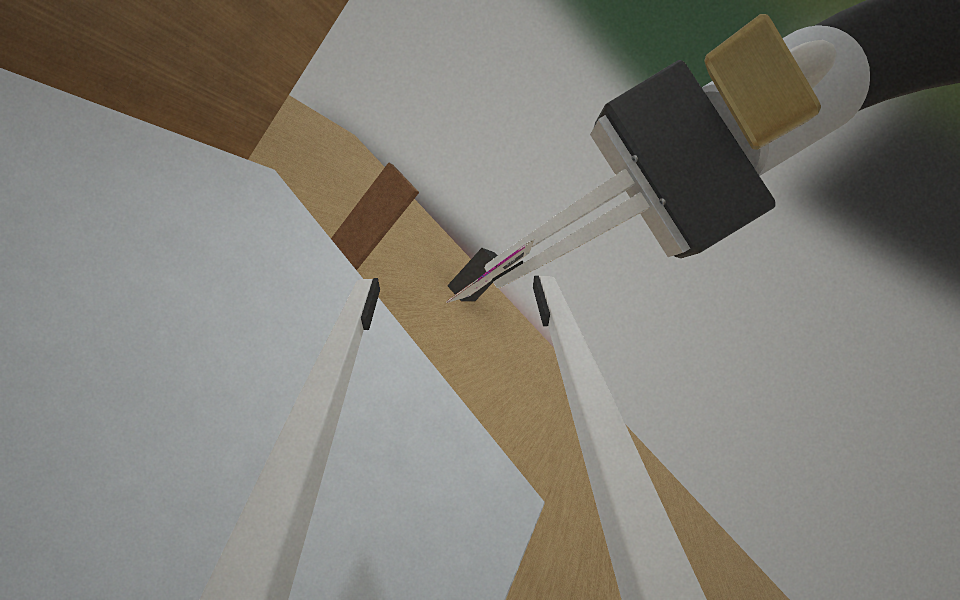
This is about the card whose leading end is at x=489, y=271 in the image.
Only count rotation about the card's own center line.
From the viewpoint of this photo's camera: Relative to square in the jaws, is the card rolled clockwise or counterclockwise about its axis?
counterclockwise
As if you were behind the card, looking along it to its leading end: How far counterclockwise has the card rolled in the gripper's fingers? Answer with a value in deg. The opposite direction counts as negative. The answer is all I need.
-4
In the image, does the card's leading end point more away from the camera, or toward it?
toward
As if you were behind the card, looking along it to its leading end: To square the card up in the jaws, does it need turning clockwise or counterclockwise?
counterclockwise
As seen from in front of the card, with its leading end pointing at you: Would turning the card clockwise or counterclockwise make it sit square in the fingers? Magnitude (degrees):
clockwise, 4°
